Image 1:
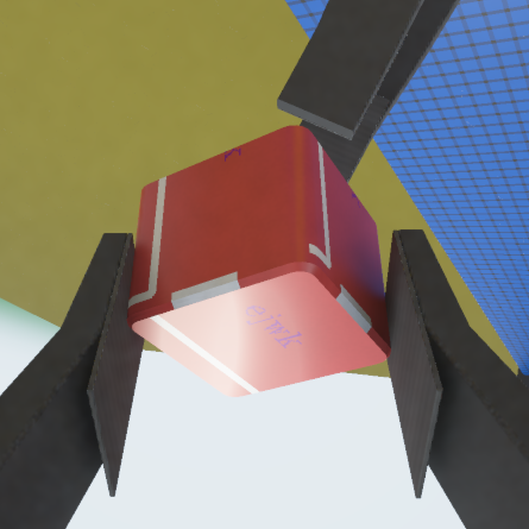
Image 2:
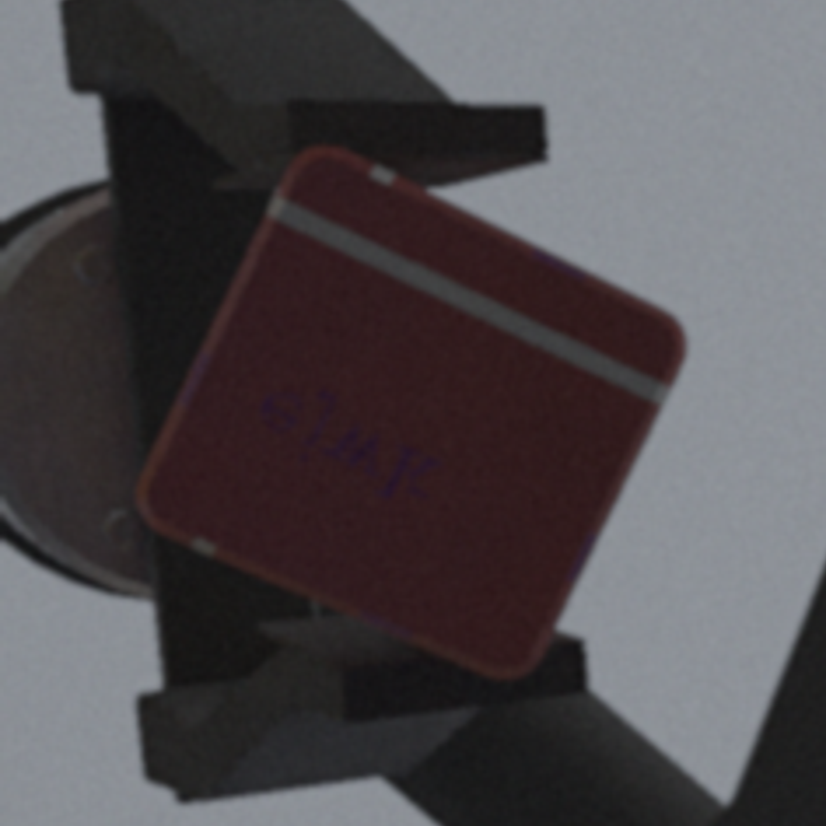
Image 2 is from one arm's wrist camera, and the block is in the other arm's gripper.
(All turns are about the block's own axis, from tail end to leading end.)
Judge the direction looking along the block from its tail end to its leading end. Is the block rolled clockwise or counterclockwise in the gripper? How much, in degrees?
29 degrees counterclockwise
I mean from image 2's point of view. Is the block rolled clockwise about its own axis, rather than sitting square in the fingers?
yes
